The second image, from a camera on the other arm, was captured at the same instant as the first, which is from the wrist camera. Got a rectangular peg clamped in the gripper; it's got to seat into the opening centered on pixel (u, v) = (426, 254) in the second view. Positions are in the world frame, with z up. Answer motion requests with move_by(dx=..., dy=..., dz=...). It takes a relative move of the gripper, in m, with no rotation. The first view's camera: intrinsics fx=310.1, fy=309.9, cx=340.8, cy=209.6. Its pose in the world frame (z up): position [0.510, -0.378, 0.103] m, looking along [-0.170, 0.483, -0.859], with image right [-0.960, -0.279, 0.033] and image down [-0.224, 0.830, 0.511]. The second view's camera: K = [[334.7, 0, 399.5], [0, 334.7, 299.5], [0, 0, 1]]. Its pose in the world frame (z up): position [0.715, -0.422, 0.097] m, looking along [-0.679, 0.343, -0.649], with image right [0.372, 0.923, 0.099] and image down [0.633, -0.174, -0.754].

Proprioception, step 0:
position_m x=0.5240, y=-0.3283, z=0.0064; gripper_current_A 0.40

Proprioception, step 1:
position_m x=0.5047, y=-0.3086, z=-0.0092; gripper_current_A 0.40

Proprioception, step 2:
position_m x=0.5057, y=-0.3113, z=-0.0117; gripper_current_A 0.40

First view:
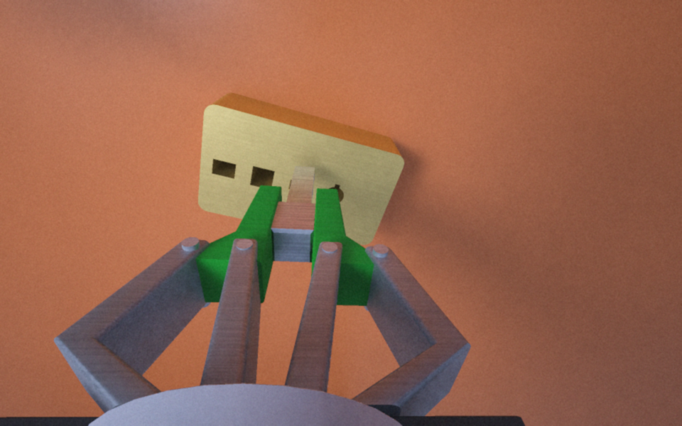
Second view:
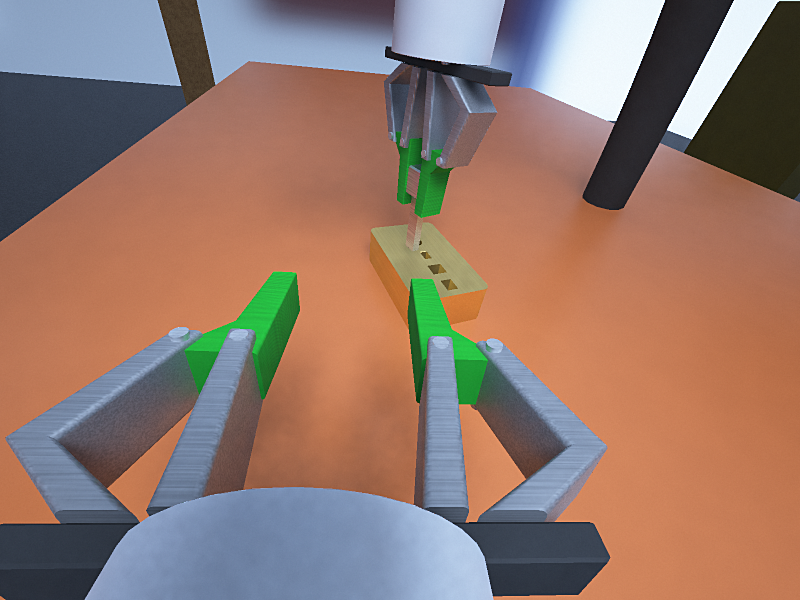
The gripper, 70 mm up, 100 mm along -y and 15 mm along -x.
move_by(dx=-0.0150, dy=-0.1000, dz=0.0700)
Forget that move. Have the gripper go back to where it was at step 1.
move_by(dx=-0.0010, dy=0.0027, dz=0.0025)
